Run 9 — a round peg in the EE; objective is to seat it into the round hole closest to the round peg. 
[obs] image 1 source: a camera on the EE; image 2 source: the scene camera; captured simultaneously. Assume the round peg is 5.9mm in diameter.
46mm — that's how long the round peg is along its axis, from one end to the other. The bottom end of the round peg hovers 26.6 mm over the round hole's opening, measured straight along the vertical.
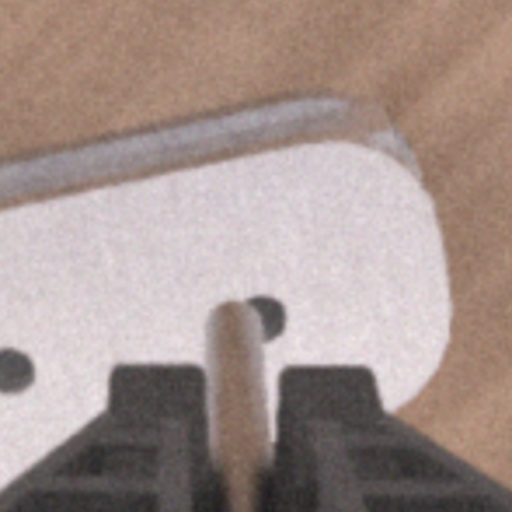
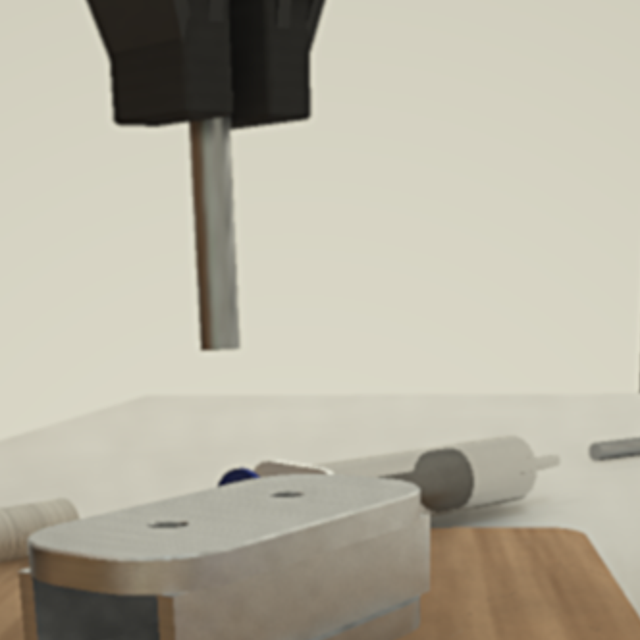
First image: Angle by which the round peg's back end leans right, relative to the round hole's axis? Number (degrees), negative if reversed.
0

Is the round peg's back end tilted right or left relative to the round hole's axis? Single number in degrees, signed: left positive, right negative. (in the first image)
0

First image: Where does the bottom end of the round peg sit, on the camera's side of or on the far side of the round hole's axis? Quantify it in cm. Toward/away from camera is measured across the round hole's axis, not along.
1.01 cm to the camera's side

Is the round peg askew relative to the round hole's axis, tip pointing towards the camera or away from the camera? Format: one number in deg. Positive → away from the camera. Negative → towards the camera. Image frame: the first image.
-1
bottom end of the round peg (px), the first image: [232, 327]
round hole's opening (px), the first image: [261, 320]
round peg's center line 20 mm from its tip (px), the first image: [236, 413]
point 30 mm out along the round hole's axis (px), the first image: [272, 429]
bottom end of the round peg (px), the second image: [220, 349]
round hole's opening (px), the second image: [168, 524]
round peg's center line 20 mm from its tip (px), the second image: [213, 205]
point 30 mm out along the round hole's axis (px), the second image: [157, 326]
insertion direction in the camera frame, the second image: [0.03, 0.96, 0.29]
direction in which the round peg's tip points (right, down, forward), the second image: [0.03, 0.96, 0.28]
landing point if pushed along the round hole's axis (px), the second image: [227, 528]
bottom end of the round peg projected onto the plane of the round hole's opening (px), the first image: [227, 240]
